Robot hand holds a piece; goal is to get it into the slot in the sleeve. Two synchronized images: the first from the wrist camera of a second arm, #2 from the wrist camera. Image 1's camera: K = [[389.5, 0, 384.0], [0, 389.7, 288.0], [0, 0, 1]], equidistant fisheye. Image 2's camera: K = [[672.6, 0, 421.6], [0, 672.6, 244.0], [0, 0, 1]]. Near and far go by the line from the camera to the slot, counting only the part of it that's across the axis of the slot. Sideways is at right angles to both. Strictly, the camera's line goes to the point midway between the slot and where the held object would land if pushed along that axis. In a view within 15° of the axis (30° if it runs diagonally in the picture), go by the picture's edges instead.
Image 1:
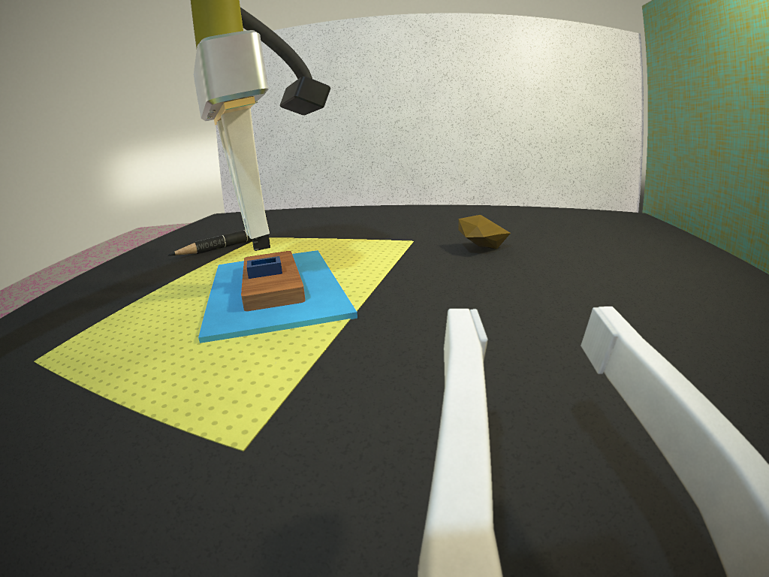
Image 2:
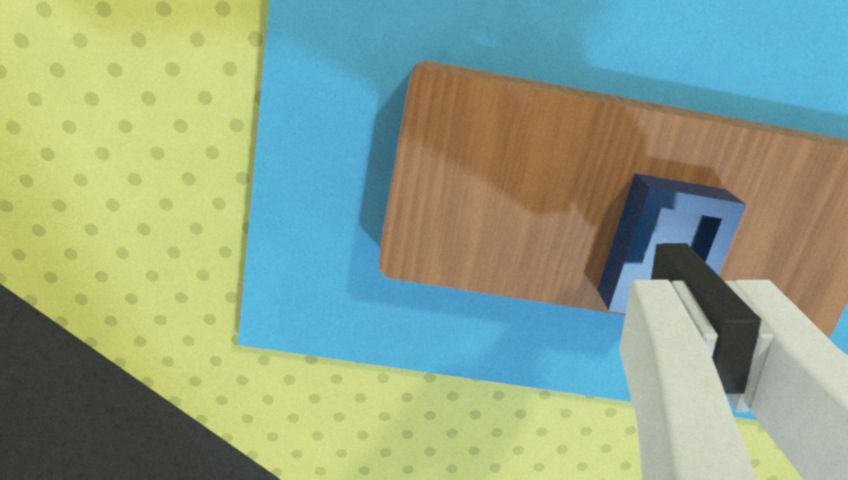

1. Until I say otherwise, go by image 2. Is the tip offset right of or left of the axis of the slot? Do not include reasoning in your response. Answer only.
left

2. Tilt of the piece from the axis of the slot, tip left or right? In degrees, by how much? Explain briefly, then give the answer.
Tip at [665, 274]
30 mm back along its center line: [733, 357]
If it were straight, that would be at [730, 355]
The difference has a component of 1.2 px right
At about 6.39 px/mm, that's 1.2 / 6.39 = 0.2 mm
Its tail end leans asin(0.2 / 30) = 0° that way
So: 0°

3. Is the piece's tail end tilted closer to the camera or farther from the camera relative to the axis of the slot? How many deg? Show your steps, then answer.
Tip at [665, 274]
30 mm back along its center line: [733, 357]
If it were straight, that would be at [730, 355]
The difference has a component of 3.2 px farther from the camera
At about 5.06 px/mm, that's 3.2 / 5.06 = 0.6 mm
Its tail end leans asin(0.6 / 30) = 1° that way, so its tip points closer to the camera
So: 1° farther

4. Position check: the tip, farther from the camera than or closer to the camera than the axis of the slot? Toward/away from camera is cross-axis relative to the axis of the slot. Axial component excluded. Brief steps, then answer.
Image 2: tip at [665, 274], slot at [675, 259]
Image 1: tip at [262, 248], slot at [263, 261]
Let g be the gap along the axis, d the offset away from image 2's camera, and s the offset to the right in image 2
s ≈ -3.6 mm
In image 2 it looks 1.2 mm out along the axis: 0.54 g + 0.84 d + 0.02 s = 1.2
In image 1 it looks 11.3 mm out along the axis: 0.96 g - 0.21 d - 0.17 s = 11.3
Solving: g = 10.1 mm, d = -4.9 mm
So: closer

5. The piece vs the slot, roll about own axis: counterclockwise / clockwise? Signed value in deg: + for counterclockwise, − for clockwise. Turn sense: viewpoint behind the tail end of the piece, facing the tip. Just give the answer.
+11

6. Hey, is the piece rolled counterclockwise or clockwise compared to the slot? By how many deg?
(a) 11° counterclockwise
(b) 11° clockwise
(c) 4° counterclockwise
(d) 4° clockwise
a
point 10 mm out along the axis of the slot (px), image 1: [262, 250]
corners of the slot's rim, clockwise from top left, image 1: [251, 261], [275, 257], [276, 261], [251, 265]
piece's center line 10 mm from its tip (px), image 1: [260, 237]
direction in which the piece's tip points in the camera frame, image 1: [0.04, 0.92, 0.39]
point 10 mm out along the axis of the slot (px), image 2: [693, 279]
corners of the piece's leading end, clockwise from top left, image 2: [655, 242], [685, 242], [674, 305], [645, 305]
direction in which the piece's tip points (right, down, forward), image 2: [-0.04, -0.41, 0.91]
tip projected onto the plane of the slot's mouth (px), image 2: [649, 254]
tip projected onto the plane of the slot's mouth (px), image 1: [263, 259]
